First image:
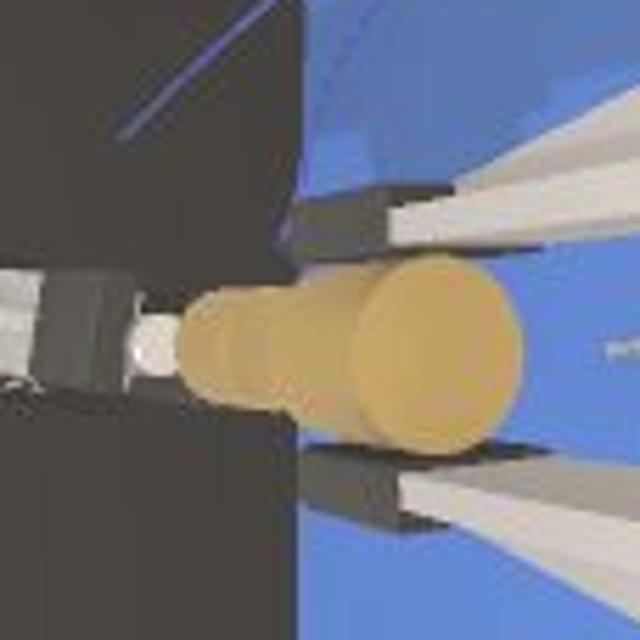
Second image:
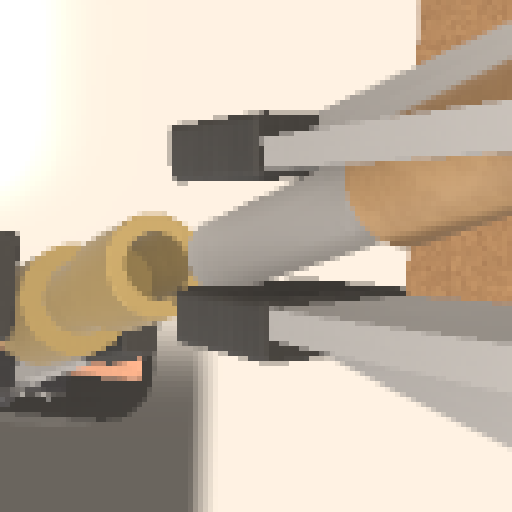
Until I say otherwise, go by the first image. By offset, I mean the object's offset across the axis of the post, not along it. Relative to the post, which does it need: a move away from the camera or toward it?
toward
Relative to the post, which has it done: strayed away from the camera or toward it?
away
